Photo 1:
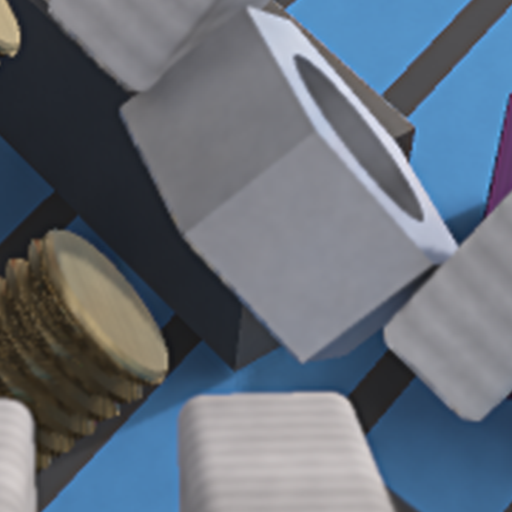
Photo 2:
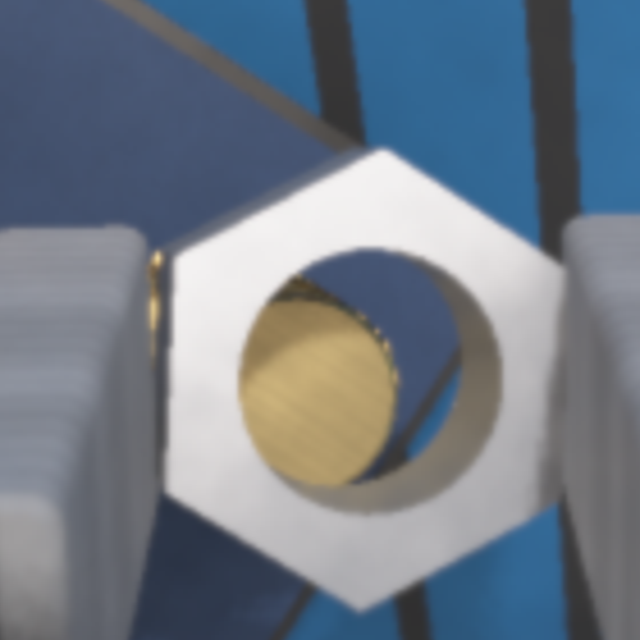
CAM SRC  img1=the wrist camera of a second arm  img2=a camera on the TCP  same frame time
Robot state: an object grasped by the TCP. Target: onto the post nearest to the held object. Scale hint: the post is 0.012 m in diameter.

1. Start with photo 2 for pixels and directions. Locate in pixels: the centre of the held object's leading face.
x=339, y=362
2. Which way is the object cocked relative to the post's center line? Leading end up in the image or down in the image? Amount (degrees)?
2° down
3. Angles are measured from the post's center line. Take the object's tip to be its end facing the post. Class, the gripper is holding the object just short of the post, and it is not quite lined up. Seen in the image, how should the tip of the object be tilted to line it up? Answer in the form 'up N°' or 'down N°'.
up 2°
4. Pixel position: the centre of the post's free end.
x=295, y=398
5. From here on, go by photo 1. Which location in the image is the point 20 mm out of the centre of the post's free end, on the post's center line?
x=361, y=103
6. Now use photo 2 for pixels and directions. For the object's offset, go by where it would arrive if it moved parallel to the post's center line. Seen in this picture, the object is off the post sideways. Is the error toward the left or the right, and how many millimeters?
Toward the right, 1.2 mm
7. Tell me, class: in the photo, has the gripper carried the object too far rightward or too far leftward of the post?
It has carried it too far rightward.
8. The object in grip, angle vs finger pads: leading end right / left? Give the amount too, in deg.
9° left
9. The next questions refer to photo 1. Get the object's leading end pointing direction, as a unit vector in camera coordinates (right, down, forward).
[-0.77, 0.58, 0.28]
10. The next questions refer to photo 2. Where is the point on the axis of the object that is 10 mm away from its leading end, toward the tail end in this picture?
x=371, y=381
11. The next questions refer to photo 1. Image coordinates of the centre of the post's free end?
x=111, y=300
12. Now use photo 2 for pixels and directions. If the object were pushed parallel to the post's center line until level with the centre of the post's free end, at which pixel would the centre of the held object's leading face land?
x=317, y=345
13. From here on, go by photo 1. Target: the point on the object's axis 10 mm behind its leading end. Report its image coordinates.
x=357, y=139
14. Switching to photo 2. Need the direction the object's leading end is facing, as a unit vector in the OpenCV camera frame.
[-0.18, -0.07, 0.98]
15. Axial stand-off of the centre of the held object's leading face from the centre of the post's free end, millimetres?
7.9 mm
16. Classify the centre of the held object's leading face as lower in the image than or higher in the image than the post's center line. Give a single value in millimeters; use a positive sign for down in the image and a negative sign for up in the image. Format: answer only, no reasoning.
-2.9
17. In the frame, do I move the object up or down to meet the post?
down
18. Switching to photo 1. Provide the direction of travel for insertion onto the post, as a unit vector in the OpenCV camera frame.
[-0.76, 0.57, 0.32]
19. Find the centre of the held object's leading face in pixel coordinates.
x=231, y=238
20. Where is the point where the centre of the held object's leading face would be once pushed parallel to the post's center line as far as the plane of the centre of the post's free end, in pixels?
x=136, y=312
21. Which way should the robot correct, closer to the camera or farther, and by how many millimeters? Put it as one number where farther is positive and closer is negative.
-2.7 mm
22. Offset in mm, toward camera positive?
-2.7 mm
